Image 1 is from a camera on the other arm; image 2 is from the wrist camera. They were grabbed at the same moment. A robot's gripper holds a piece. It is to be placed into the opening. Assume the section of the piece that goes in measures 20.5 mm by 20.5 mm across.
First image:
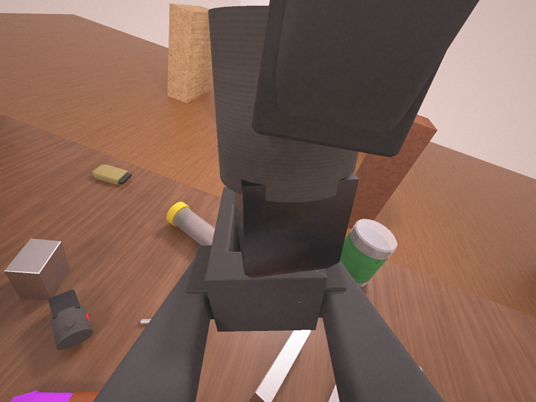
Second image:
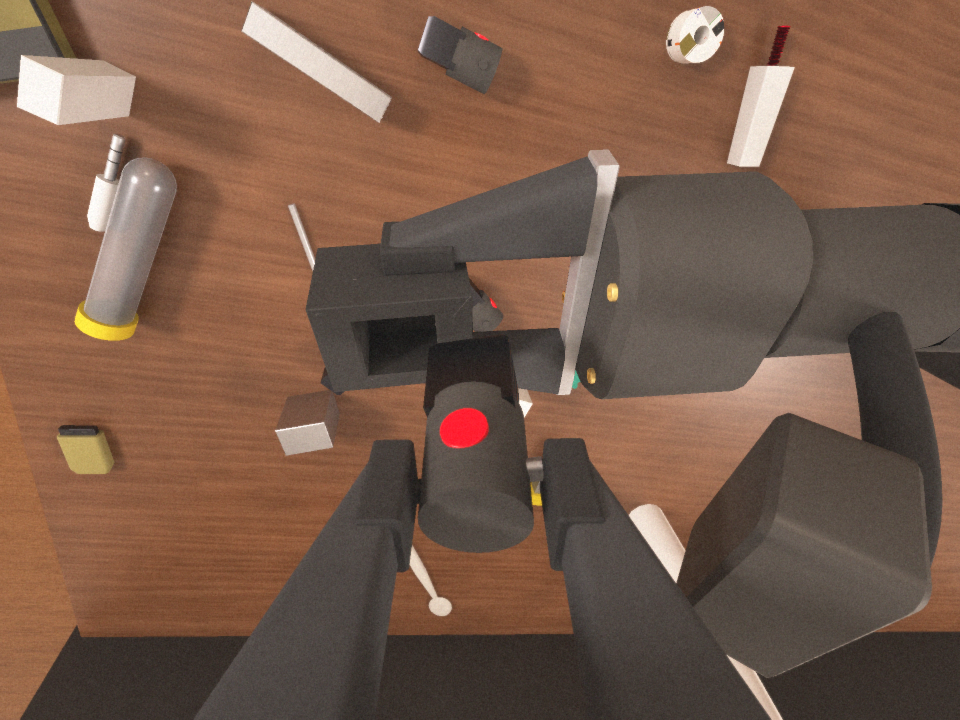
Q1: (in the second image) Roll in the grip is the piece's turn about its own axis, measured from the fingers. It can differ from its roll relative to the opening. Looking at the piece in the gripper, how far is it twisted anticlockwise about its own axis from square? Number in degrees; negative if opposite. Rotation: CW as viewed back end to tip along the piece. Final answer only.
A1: +10
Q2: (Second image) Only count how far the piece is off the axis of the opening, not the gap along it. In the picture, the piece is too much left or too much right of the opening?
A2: Too much right
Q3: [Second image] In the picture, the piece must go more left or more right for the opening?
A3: More left
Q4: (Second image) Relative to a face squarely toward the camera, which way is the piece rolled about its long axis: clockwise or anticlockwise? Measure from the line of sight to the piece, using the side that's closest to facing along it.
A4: anticlockwise
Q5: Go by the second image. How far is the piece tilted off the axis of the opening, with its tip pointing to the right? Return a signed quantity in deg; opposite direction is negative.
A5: +7
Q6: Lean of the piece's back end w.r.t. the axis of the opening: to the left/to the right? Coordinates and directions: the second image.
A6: left
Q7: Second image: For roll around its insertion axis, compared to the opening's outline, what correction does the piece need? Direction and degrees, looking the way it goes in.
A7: Clockwise 10°
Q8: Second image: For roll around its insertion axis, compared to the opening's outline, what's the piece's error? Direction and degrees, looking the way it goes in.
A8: Counterclockwise 10°
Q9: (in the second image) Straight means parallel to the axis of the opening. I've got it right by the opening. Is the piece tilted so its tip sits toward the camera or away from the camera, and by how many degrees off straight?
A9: Tip away from the camera, 2°
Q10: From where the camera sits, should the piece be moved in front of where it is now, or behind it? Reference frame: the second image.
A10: behind
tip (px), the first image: [281, 247]
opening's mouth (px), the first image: [264, 224]
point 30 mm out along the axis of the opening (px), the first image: [263, 142]
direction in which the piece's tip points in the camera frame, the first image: [-0.03, 0.85, 0.52]
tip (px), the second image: [475, 362]
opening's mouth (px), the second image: [399, 348]
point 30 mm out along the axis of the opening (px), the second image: [401, 432]
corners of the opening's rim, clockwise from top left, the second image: [353, 323], [435, 316], [440, 370], [367, 377]
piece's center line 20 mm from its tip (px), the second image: [476, 419]
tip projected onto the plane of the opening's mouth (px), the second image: [470, 332]
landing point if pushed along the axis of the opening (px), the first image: [279, 276]
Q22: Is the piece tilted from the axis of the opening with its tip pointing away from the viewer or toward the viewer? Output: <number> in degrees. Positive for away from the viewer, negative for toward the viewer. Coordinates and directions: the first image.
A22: -7
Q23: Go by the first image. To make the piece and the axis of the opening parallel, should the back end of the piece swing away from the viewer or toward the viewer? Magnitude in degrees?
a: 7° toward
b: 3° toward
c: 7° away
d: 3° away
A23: a
